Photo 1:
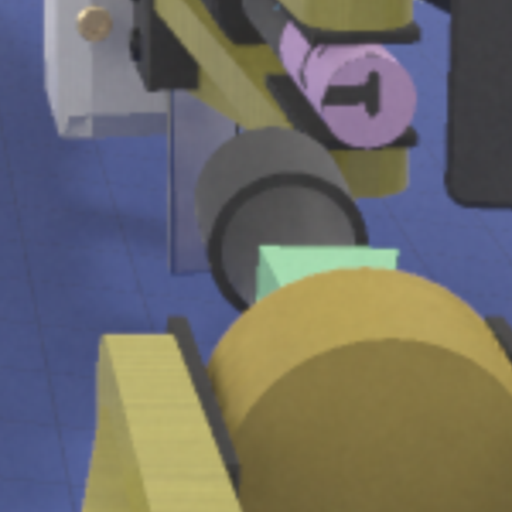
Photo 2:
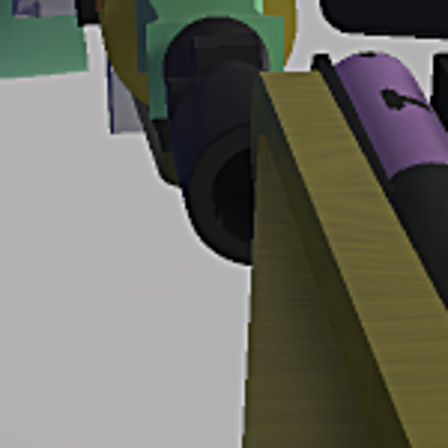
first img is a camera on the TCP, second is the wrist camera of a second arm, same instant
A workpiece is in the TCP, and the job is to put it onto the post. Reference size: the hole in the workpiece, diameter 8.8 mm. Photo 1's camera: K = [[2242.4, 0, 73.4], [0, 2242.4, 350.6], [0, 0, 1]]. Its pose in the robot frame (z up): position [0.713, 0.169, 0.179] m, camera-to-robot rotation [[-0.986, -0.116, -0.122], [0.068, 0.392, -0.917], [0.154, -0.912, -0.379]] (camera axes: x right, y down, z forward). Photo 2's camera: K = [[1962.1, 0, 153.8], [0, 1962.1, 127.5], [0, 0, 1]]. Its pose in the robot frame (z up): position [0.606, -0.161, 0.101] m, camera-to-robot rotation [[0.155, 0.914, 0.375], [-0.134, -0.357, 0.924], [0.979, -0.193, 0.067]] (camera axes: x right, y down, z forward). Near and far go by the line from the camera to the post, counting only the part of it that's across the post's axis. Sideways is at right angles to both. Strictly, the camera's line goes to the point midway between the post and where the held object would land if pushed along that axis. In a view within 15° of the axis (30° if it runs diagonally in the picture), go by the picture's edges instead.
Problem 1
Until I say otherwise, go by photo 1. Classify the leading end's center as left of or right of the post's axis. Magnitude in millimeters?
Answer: left, 9.0 mm

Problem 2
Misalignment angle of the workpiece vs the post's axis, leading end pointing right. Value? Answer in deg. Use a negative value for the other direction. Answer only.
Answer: 3

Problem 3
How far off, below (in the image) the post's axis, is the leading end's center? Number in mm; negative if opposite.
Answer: 7.9
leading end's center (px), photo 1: (268,198)
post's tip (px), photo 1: (369,102)
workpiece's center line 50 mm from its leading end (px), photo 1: (350,410)
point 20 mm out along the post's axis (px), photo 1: (420,162)
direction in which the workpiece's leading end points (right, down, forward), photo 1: [-0.03, -0.34, 0.94]
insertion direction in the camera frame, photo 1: [-0.08, -0.34, 0.94]
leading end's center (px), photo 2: (264,195)
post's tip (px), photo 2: (367,99)
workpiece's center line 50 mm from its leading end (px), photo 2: (201,29)
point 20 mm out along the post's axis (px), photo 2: (327,20)
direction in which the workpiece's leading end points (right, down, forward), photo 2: [0.08, 0.32, -0.94]
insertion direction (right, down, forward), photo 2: [0.08, 0.37, -0.93]
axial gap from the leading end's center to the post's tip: 2.3 mm
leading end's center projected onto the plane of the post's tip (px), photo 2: (267,206)
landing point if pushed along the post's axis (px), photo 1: (264,191)

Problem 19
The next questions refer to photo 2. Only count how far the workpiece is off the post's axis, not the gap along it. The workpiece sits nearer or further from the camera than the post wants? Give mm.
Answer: Further, 5.4 mm.

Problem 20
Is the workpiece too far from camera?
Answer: Yes
